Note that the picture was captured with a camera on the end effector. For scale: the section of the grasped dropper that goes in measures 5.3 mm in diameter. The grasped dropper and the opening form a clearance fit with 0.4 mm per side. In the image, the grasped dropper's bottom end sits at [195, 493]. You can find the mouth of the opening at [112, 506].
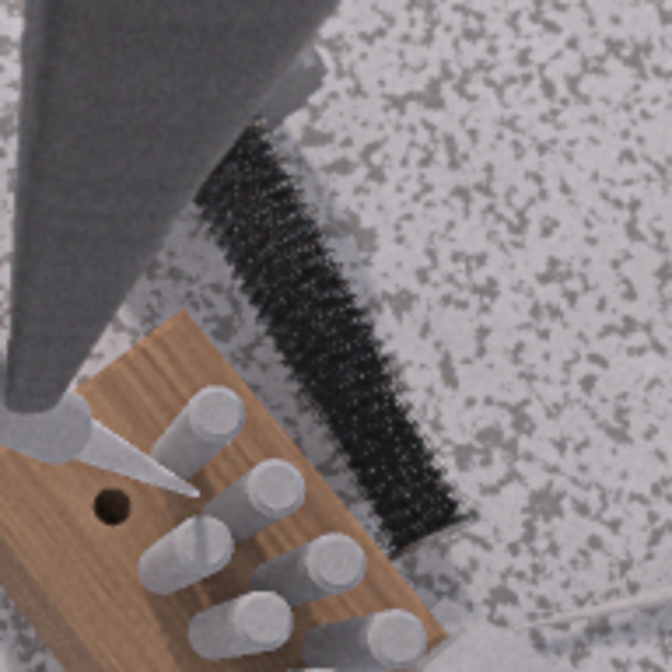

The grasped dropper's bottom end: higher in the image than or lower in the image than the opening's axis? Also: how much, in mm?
Lower, 3.4 mm
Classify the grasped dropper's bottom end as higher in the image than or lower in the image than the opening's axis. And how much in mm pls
Lower, 3.4 mm
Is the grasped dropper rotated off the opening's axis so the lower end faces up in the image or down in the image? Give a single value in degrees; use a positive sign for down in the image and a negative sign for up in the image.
0
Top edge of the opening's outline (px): [112, 487]
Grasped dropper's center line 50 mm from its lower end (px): [73, 434]
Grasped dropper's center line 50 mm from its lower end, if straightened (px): [274, 428]
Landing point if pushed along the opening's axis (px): [154, 528]
